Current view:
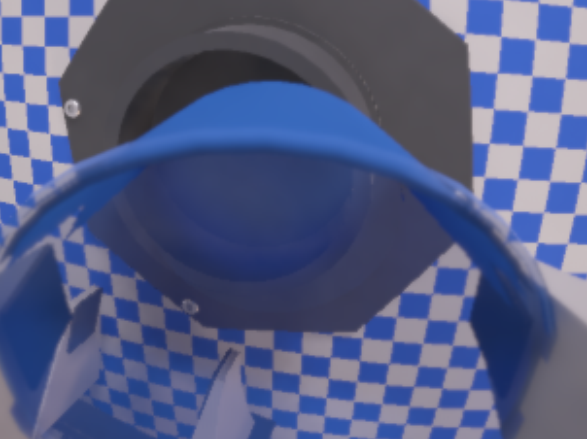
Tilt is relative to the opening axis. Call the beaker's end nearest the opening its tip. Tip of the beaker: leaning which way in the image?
Left

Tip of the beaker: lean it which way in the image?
Right

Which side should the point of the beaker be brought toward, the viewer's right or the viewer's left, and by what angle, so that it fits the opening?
The viewer's right, 10.8°

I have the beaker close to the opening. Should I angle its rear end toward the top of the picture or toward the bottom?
Top

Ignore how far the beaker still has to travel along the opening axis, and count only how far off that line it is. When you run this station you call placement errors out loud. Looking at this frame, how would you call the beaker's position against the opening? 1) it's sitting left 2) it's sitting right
2

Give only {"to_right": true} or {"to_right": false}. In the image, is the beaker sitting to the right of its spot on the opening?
{"to_right": true}

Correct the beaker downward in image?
No
